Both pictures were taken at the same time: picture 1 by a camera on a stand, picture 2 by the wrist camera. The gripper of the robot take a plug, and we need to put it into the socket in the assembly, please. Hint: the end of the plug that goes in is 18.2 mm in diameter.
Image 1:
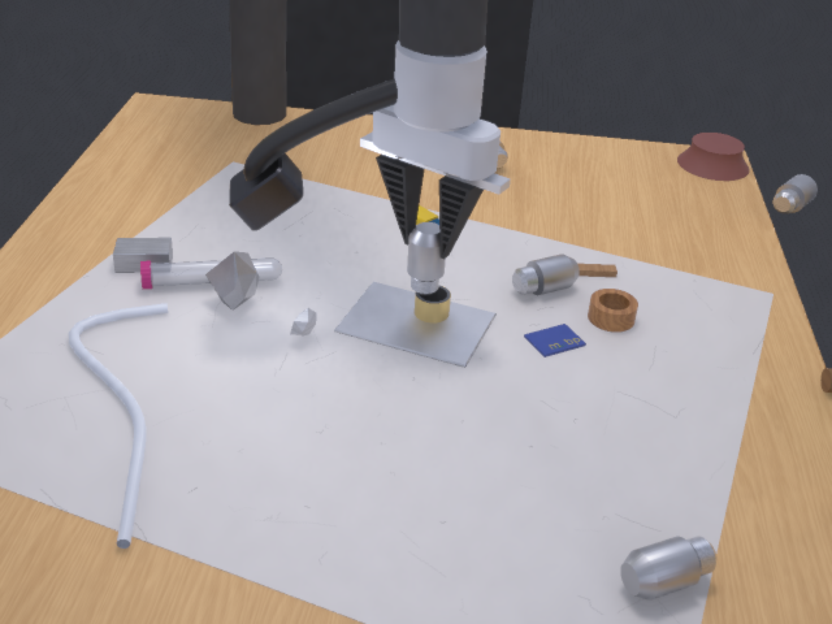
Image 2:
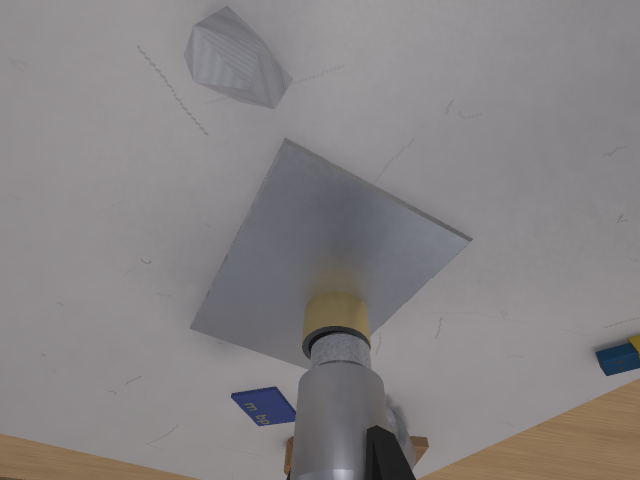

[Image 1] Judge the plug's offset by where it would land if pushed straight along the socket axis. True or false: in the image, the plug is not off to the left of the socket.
False

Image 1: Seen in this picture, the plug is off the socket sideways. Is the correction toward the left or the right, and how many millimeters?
Toward the right, 5.9 mm
